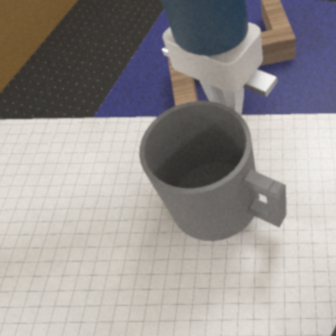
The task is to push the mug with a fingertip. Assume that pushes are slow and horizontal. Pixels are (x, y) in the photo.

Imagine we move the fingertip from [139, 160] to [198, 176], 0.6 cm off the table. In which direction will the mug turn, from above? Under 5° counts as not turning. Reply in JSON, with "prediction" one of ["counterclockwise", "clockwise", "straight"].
{"prediction": "clockwise"}
